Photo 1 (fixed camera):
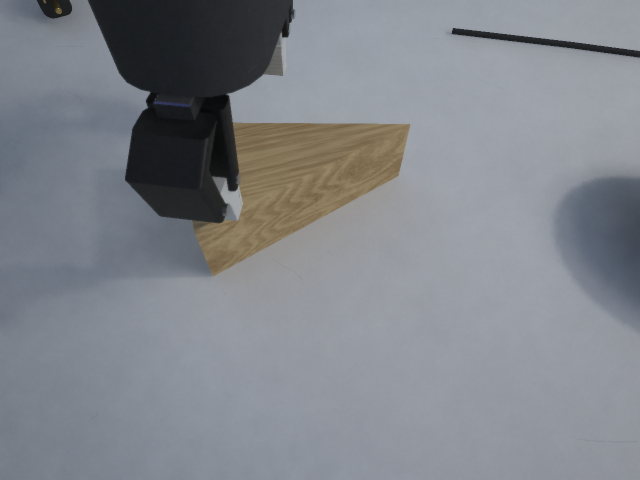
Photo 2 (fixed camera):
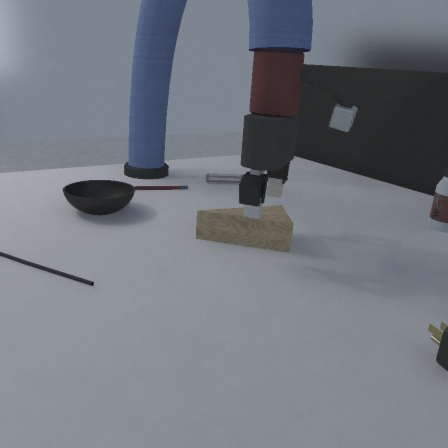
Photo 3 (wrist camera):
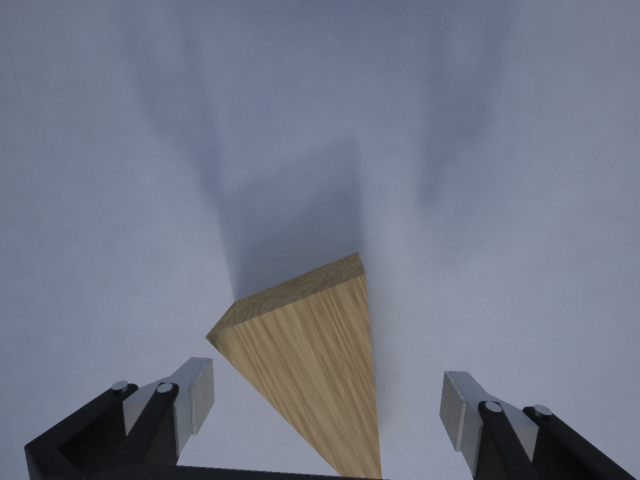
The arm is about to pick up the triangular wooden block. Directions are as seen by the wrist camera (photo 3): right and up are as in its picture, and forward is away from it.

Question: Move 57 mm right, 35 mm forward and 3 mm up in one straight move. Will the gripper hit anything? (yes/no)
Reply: yes

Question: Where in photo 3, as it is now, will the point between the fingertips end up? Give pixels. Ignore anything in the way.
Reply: [434, 347]

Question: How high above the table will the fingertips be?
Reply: 15 mm
